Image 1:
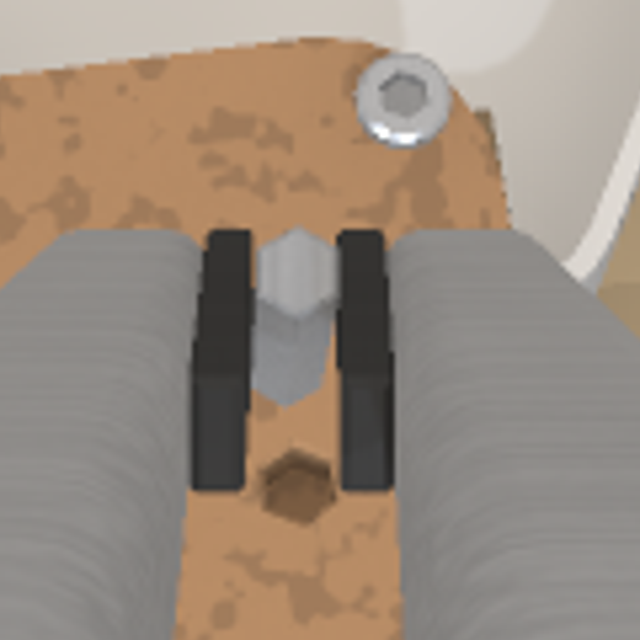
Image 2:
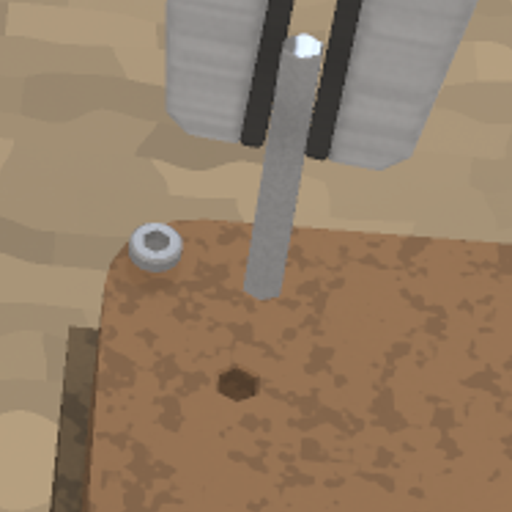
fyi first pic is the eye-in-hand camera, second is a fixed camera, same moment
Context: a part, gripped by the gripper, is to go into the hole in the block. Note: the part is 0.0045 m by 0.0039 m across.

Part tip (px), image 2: [262, 288]
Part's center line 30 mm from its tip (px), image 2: [301, 58]
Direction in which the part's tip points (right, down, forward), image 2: [-0.01, 0.68, 0.73]
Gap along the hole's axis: 18.5 mm
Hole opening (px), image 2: [237, 382]
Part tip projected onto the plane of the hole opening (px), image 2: [242, 395]
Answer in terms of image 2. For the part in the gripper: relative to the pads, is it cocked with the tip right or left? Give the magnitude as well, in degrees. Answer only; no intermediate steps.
Right, 2°
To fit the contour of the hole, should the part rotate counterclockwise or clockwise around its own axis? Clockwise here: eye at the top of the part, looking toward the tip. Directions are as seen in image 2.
Counterclockwise
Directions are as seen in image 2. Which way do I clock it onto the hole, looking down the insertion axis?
Counterclockwise
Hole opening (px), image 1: [298, 482]
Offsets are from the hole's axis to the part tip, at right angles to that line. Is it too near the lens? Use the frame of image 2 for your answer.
Yes
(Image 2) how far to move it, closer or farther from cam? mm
farther, 1.7 mm
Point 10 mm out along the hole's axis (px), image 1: [299, 438]
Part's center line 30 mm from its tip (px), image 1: [297, 277]
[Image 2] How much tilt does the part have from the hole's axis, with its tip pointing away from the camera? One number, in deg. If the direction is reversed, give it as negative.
-9
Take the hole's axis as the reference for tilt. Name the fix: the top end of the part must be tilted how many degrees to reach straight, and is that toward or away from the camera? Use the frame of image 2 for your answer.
9 degrees toward the camera
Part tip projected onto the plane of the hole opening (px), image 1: [285, 456]
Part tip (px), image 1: [286, 369]
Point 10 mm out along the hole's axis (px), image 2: [248, 325]
